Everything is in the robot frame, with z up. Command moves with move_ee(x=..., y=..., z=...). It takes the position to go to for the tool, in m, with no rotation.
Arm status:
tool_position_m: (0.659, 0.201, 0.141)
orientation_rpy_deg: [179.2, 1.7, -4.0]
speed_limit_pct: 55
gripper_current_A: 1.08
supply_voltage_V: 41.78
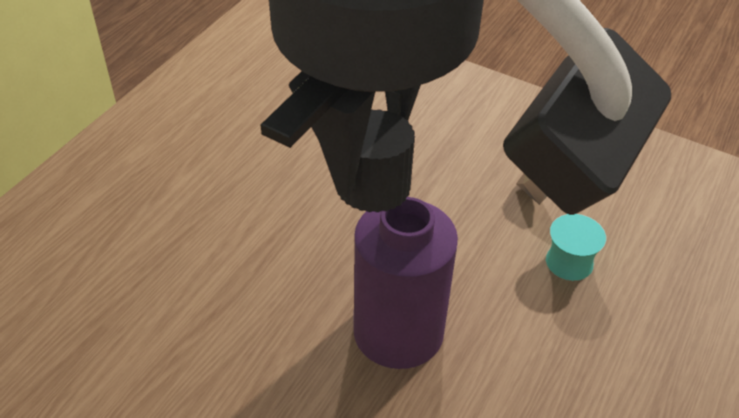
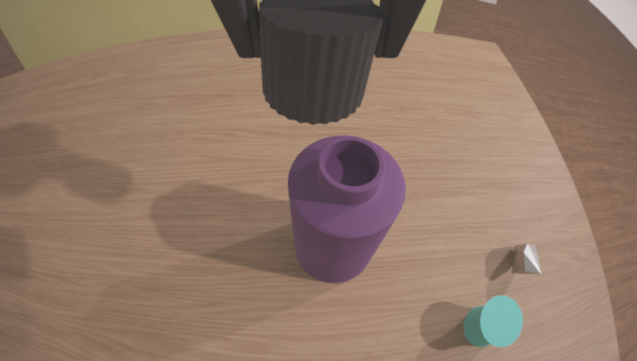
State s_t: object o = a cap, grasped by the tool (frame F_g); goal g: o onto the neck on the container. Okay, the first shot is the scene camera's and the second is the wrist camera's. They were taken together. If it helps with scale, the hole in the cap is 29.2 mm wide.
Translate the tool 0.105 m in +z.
move_ee(x=0.659, y=0.201, z=0.246)

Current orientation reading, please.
[179.2, 1.7, -4.0]
